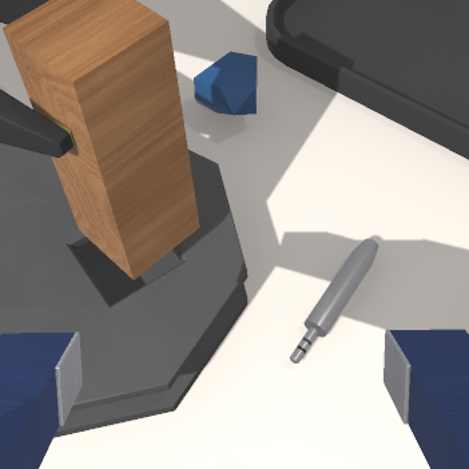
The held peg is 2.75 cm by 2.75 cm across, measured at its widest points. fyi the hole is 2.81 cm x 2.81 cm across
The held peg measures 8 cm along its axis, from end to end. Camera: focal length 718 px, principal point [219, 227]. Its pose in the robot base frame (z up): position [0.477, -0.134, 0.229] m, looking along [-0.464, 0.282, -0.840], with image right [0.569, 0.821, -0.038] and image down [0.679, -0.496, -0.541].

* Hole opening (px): [126, 251]
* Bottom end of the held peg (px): [139, 228]
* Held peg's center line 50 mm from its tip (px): [109, 116]
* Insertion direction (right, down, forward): [0.04, 0.54, 0.84]
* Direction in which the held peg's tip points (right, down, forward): [0.07, 0.59, 0.80]
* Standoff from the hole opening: 1.23 cm
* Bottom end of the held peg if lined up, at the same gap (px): [120, 231]
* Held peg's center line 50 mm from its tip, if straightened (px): [113, 125]
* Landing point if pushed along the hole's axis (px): [144, 248]

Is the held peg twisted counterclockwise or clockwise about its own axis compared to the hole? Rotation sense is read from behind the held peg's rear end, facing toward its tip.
Counterclockwise

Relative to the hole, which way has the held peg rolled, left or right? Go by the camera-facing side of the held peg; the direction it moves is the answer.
Right

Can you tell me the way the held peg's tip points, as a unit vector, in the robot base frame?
[0.07, -0.01, -1.00]

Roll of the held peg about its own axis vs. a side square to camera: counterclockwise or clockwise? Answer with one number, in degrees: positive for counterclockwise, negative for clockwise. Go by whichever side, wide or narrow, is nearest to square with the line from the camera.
+28

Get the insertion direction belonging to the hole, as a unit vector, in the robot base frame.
[0.00, 0.00, -1.00]

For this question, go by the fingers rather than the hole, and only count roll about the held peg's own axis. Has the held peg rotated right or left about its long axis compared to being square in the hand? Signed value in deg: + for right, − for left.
-11

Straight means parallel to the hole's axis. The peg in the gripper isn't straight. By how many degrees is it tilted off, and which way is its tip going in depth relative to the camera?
4°, tip toward the camera

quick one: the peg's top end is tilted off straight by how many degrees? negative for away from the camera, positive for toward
-4°

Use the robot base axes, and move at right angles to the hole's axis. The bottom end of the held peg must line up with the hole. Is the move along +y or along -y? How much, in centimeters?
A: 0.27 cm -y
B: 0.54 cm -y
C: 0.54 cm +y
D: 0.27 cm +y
B

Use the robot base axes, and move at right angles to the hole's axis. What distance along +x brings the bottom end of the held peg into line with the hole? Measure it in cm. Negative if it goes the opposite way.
-0.26

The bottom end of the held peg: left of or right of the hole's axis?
Right

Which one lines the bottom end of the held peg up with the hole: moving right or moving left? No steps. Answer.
Left
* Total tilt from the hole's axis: 4°
